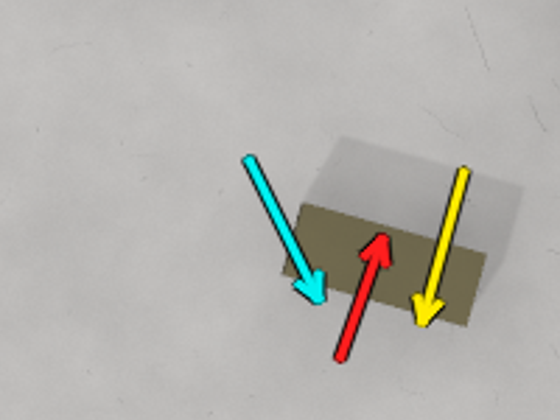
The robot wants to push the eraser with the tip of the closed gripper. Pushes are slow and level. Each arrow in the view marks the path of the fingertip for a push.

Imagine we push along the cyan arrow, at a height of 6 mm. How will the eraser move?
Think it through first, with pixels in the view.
The push goes from (248, 159) to (318, 298).
In the view, it goes mostly down.
The center of mass is at (383, 264).
The push's line passes left of the center of mass.
Pushing down, left of the center of mass, turns it counterclockwise.
Answer: It slides, and turns counterclockwise by about 30° (seen from above).
